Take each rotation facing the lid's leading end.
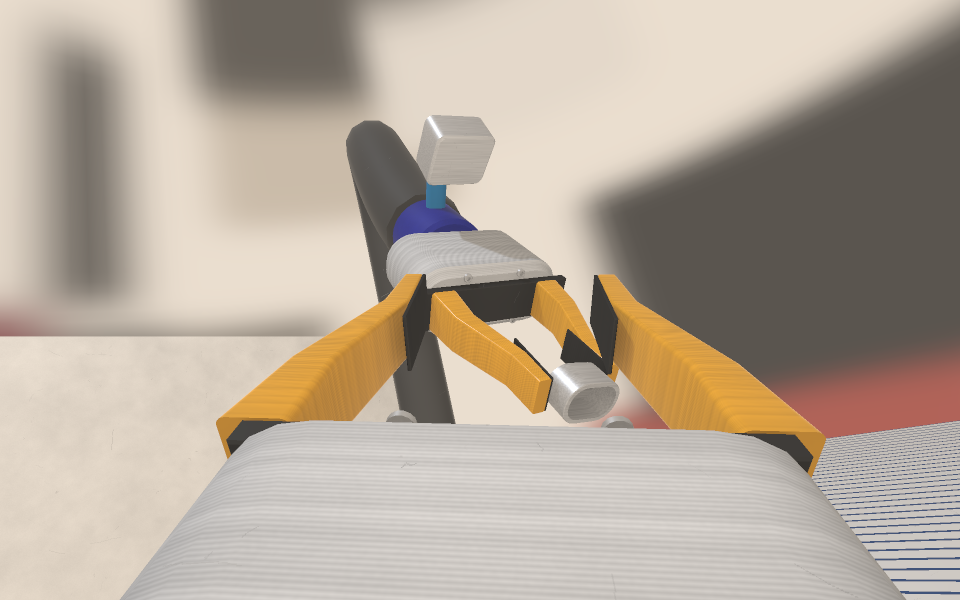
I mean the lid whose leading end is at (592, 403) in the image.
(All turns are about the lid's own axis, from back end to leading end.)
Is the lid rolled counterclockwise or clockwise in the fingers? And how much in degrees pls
10° clockwise
